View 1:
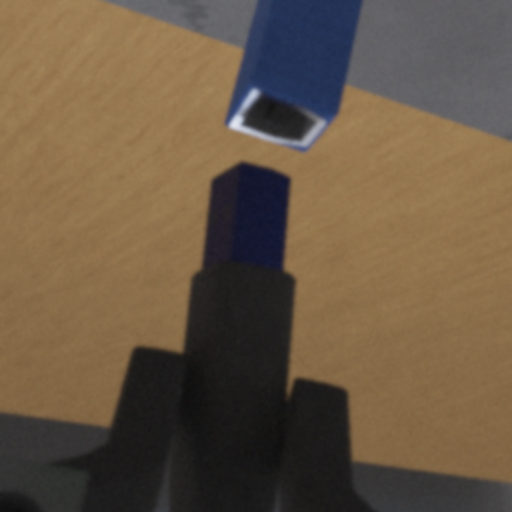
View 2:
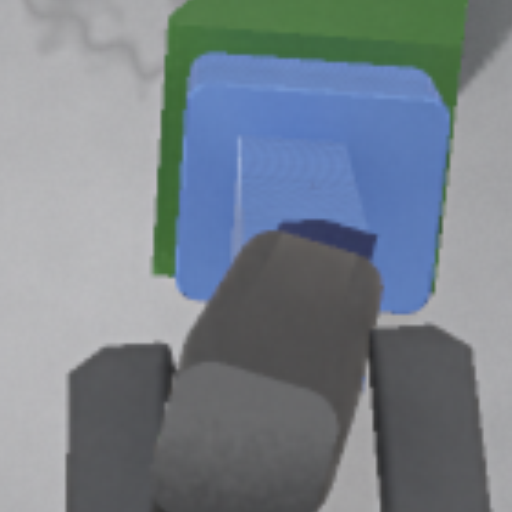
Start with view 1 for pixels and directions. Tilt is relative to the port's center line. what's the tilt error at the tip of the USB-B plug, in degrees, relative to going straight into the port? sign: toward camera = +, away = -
+7°
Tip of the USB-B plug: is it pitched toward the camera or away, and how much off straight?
Toward, 7°
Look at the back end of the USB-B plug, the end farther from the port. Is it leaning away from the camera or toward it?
Away
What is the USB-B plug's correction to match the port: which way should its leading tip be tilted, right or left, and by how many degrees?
Right, 8 degrees
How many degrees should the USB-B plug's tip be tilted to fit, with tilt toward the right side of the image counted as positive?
8°
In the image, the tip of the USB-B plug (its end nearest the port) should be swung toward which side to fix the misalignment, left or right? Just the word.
right
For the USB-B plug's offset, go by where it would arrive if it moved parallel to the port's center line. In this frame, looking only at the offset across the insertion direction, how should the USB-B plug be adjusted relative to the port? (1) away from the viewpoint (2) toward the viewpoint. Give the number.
2
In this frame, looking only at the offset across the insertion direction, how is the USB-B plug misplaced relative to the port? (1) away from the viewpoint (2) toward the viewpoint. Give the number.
1
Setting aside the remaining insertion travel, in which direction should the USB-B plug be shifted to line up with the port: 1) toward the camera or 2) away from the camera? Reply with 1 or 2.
1
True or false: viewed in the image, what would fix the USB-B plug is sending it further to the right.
True
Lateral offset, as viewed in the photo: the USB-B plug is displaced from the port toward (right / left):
Left
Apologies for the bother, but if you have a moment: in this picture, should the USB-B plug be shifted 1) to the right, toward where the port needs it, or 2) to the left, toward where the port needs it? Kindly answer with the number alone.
1
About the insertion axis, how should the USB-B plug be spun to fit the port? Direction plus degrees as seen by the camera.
CCW 11°
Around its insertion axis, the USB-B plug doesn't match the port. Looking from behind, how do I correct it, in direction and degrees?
Counter-clockwise by 11°
